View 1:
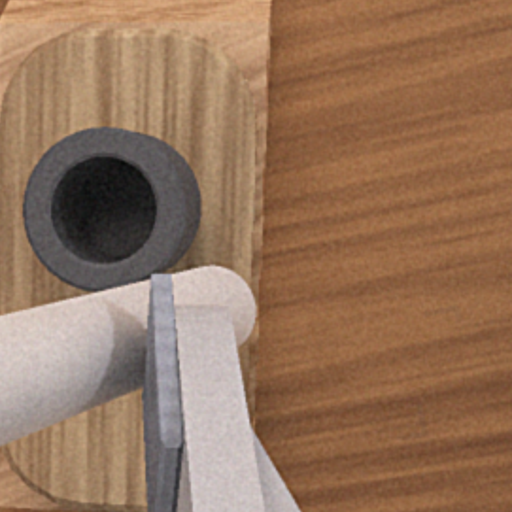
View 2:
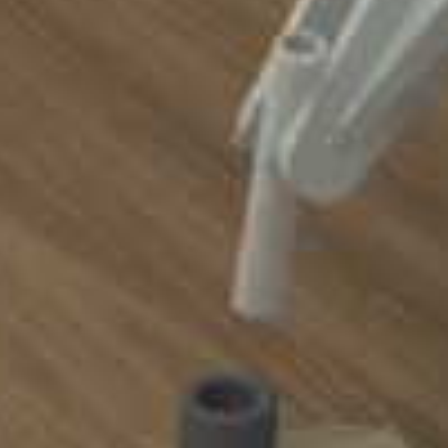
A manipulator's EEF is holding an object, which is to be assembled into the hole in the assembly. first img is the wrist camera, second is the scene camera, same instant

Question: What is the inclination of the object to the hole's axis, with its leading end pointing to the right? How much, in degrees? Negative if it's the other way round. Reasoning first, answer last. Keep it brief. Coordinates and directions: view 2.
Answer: Leading end at [258, 302]
30 mm back along its center line: [283, 151]
If it were straight, that would be at [262, 126]
The difference has a component of 21.1 px to the right
At about 6.78 px/mm, that's 21.1 / 6.78 = 3.1 mm
Its tail end leans asin(3.1 / 30) = 6° that way, so its leading end points to the left
Final answer: -6
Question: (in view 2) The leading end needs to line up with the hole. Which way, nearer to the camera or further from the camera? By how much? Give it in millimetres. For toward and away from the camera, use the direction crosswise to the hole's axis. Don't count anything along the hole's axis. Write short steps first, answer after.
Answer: Leading end at [258, 302], hole at [227, 395]
Gap along the axis ≈ 9.3 mm
Pushed straight in, it lands at [256, 355]
Its miss has a component of 41.7 px further from the camera
Scale that way ≈ 3.22 px/mm
Offset = 41.7 / 3.22 = 13.0 mm
Final answer: Nearer, 13.0 mm
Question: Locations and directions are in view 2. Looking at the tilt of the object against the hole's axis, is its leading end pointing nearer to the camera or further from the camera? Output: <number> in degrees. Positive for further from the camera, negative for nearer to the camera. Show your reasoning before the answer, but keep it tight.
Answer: If it were straight, the object would be seen about 62° from end-on
It's seen about 49° from end-on
Its tail end leans 62 - 49 = 13° nearer to the camera, so its leading end points further from the camera
Final answer: 13
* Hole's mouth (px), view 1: [102, 210]
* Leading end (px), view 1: [212, 310]
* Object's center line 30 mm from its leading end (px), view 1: [67, 357]
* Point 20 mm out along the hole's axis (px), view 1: [62, 215]
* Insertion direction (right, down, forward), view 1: [0.21, -0.12, 0.97]
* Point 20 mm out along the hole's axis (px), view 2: [230, 279]
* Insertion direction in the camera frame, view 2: [-0.09, 0.84, 0.53]
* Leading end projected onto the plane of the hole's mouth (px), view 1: [221, 302]
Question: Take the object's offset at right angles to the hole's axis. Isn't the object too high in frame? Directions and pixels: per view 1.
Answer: No
